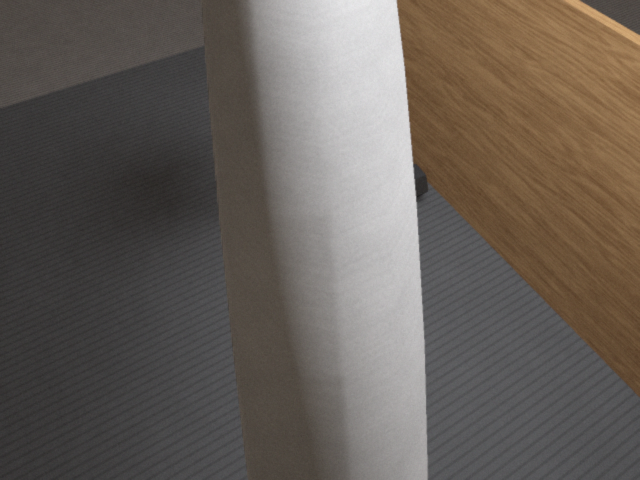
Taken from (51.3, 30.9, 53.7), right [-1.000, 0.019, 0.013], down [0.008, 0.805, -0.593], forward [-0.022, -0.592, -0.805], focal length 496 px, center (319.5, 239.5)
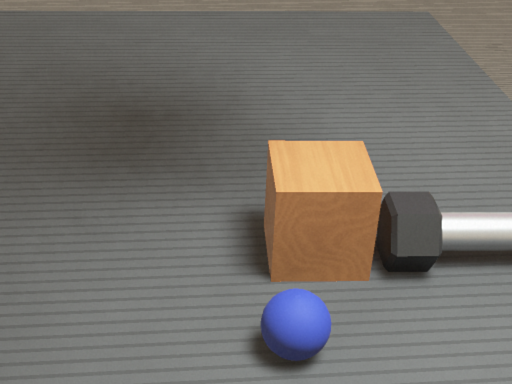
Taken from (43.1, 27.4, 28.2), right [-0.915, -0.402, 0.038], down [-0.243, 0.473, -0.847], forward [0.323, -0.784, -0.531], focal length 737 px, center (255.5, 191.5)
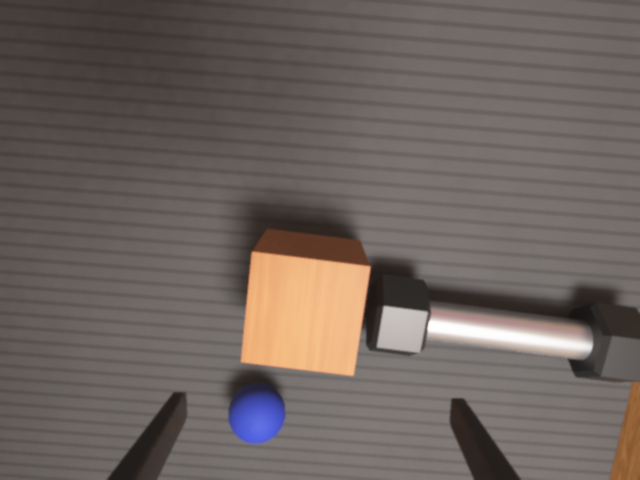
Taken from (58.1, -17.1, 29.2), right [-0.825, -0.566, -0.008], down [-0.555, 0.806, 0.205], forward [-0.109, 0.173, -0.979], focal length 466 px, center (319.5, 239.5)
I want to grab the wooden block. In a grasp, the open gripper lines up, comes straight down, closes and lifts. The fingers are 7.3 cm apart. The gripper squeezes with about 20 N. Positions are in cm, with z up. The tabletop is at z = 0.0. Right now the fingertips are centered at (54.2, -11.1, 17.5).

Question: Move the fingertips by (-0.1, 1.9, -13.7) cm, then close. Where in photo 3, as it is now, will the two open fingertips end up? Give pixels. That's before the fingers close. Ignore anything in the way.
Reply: (239, 298) and (367, 301)

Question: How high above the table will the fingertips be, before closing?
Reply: 3.8 cm

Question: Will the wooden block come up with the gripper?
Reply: Yes

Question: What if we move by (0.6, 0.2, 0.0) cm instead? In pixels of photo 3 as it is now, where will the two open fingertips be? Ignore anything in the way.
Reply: (165, 397) and (429, 403)
